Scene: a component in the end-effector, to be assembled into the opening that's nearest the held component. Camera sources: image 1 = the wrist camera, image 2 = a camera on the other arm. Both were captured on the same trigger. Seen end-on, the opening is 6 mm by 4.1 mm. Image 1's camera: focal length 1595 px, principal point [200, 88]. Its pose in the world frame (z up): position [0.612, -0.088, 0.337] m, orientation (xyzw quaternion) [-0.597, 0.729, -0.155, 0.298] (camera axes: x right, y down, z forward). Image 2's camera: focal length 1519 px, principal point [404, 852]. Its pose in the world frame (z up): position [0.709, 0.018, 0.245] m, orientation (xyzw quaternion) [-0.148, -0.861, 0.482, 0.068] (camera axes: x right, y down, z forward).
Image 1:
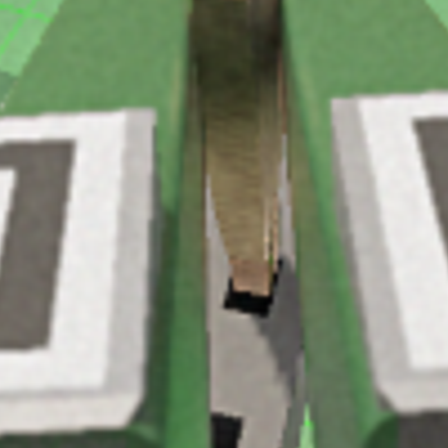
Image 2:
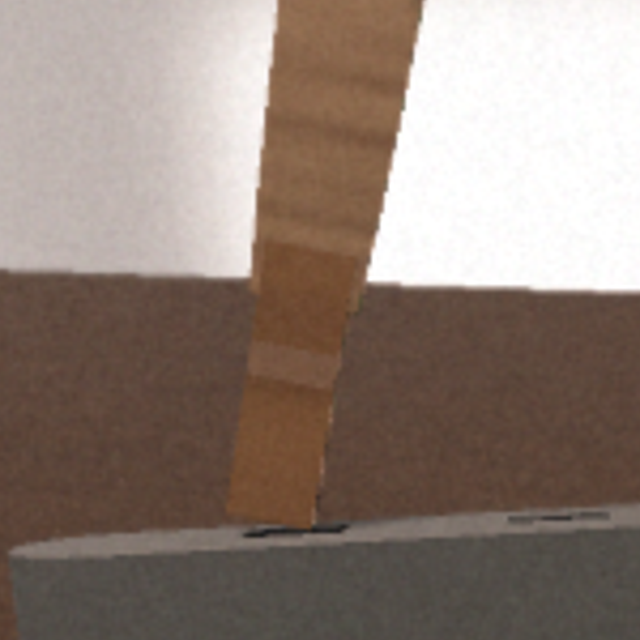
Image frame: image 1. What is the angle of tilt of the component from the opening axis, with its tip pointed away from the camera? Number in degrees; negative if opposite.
13.7
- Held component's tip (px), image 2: [270, 520]
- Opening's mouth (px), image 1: [252, 283]
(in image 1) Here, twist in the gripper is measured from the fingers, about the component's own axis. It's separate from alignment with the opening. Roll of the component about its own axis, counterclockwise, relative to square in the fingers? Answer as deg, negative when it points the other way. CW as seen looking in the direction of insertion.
-14.2
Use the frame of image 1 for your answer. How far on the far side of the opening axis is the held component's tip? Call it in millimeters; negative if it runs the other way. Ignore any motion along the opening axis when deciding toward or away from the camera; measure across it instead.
1
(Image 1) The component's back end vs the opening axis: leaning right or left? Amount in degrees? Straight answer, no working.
2.3° left
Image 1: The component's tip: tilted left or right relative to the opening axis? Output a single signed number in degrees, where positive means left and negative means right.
-2.3
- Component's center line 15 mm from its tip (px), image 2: [311, 264]
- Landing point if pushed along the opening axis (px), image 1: [256, 269]
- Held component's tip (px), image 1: [256, 265]
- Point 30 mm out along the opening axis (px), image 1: [263, 92]
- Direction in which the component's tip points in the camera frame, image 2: [-0.18, 0.94, 0.30]
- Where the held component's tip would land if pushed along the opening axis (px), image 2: [271, 532]
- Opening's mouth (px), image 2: [296, 531]
